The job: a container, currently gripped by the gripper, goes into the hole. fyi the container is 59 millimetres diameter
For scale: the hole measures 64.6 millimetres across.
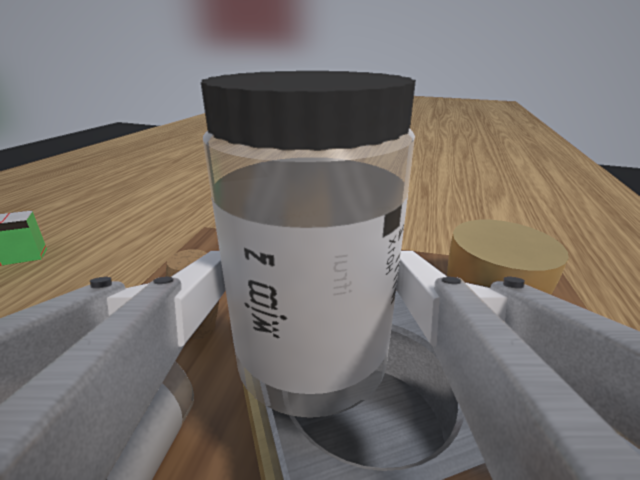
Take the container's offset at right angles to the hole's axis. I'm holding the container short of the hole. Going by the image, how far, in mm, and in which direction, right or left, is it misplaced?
23.6 mm, left

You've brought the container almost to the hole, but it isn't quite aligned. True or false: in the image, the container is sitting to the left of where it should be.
True

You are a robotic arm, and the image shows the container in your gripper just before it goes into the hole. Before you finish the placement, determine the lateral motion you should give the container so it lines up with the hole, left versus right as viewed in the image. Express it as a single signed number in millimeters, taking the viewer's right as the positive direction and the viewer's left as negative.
+23.6 mm

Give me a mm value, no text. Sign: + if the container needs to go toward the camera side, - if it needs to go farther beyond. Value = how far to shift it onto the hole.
7.0

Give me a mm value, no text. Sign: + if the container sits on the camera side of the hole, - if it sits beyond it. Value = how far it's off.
-7.0

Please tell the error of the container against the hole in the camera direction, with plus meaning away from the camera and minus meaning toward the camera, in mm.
+7.0 mm
